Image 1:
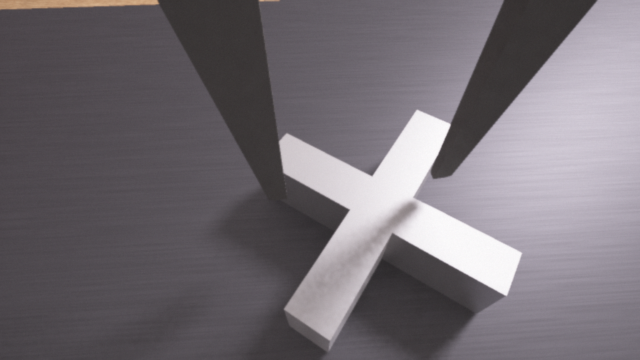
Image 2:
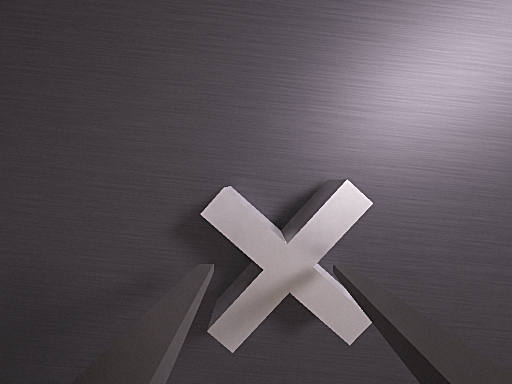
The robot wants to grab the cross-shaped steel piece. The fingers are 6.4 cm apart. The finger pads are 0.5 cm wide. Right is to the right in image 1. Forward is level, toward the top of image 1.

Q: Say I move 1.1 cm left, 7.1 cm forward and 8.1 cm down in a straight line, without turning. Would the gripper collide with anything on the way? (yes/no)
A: yes
